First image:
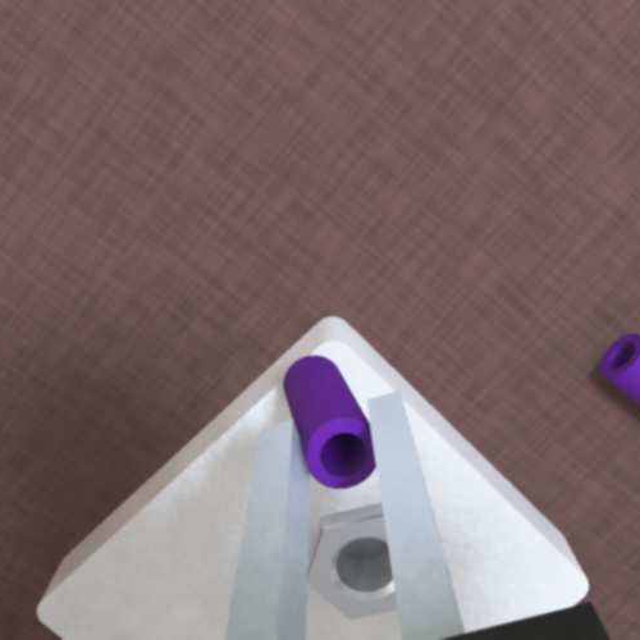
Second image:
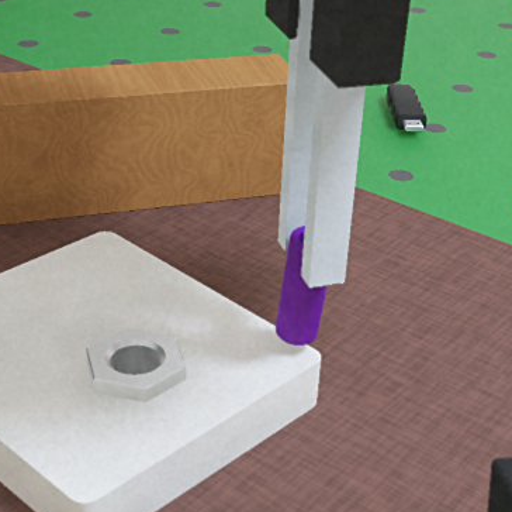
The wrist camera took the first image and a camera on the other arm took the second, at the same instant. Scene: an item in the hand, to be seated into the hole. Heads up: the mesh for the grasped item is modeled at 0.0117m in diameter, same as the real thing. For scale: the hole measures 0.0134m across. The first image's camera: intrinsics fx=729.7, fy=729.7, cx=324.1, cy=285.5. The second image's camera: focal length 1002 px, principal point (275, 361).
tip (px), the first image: (312, 383)
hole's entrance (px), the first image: (367, 569)
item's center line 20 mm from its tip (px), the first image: (330, 424)
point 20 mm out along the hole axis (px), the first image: (374, 638)
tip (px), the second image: (296, 330)
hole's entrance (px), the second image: (135, 356)
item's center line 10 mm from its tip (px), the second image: (301, 303)
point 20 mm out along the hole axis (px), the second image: (132, 291)
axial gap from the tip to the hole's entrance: 1.1 mm
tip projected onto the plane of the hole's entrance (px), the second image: (296, 333)
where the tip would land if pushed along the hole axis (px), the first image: (313, 381)
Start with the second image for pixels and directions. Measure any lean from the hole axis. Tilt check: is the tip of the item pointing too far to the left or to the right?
left
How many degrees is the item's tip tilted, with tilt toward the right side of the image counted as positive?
-3°
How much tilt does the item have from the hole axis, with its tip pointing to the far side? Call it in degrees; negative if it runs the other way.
9
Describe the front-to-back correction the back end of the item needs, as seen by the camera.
Leaning away from the camera
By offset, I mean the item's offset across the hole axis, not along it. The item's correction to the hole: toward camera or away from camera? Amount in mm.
Toward camera, 11.9 mm.
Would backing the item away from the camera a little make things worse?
Yes
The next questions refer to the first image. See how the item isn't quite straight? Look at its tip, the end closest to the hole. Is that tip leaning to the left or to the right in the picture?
Left
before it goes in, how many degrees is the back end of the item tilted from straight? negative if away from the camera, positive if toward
+3°
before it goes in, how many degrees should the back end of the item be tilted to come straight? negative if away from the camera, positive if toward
-3°
